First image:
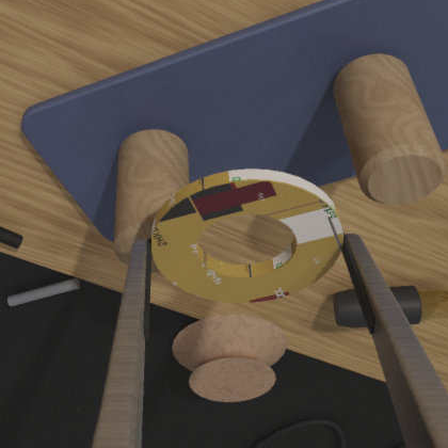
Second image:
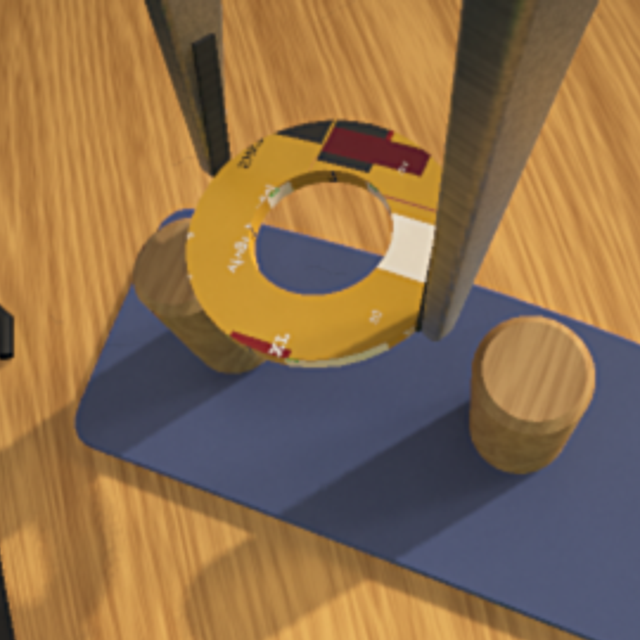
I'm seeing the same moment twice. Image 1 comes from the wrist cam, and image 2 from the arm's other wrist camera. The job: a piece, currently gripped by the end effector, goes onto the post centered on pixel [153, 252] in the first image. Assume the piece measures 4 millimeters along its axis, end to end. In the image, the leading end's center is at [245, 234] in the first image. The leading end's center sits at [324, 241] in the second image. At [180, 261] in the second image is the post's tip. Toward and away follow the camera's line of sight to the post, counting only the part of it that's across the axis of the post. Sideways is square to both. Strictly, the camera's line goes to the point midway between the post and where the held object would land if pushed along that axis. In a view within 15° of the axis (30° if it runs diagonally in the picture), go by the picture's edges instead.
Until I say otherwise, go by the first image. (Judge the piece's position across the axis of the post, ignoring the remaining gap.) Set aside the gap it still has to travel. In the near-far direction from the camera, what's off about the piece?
It's too near the camera.

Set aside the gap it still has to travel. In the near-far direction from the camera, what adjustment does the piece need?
Move it farther from the camera.

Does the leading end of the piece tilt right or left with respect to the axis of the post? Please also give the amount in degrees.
1° right

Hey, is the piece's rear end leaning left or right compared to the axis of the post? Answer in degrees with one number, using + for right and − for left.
-1

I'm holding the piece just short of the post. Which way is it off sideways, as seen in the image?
Right.

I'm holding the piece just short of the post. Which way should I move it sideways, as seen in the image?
Left.

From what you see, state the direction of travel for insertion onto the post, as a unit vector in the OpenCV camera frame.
[-0.01, -0.67, 0.74]

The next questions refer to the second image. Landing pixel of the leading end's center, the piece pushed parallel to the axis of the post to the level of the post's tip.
[333, 263]

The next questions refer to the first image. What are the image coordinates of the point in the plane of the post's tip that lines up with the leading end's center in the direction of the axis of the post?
[242, 207]

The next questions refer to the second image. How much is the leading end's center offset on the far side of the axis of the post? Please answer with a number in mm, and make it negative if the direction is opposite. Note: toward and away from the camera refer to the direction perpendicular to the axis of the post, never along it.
-18

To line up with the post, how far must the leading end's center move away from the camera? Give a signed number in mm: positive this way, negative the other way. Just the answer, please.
18
